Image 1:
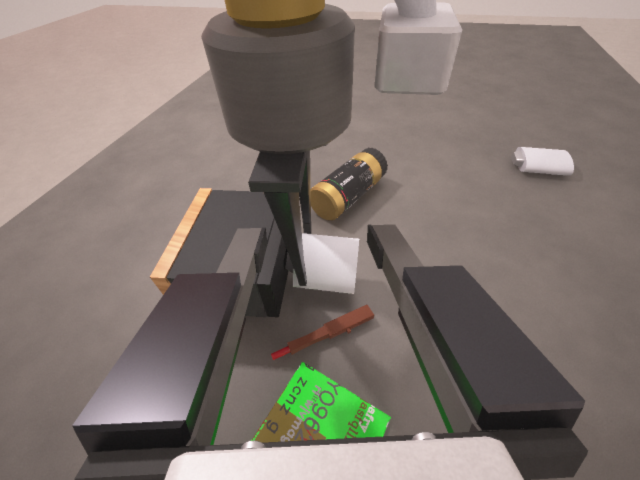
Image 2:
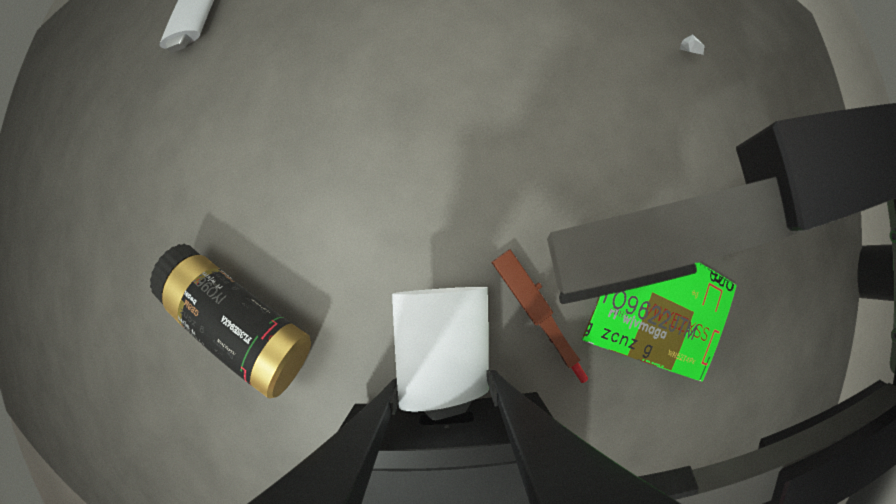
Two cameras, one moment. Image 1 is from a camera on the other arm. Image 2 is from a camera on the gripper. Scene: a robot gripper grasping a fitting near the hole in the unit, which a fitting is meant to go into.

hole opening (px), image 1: (286, 256)
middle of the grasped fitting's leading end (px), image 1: (287, 258)
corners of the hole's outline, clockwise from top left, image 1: (288, 240), (289, 249), (284, 271), (283, 263)
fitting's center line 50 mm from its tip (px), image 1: (348, 265)
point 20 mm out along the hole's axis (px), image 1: (311, 257)
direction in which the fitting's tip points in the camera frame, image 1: [-0.99, -0.10, 0.11]
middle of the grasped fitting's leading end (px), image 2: (446, 413)
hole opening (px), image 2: (446, 417)
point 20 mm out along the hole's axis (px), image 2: (443, 376)
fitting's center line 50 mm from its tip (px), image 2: (443, 305)
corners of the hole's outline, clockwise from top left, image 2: (421, 413), (472, 410), (474, 421), (419, 424)
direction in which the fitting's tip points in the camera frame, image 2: [0.03, 1.00, -0.02]
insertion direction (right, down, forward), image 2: [0.08, 1.00, -0.01]
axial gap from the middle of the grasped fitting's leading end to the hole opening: 0.06 cm
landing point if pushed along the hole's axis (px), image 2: (446, 414)
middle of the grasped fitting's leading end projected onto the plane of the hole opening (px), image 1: (287, 258)
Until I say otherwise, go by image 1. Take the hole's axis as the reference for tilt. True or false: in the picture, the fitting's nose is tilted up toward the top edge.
True
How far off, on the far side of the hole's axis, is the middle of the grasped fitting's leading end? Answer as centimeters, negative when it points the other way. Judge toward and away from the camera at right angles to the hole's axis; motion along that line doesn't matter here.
+0.25
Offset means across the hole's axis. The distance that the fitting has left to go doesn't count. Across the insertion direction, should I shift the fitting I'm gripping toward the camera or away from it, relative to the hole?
I should shift it toward the camera.
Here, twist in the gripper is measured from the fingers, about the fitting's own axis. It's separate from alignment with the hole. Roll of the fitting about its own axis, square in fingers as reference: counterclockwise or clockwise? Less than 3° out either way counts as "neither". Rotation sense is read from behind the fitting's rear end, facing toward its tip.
counterclockwise
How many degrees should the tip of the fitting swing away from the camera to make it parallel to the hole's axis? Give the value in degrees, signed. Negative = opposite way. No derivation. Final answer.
-1
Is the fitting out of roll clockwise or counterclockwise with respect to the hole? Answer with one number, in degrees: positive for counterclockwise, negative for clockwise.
+29
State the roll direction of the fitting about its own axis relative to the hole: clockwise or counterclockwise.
counterclockwise
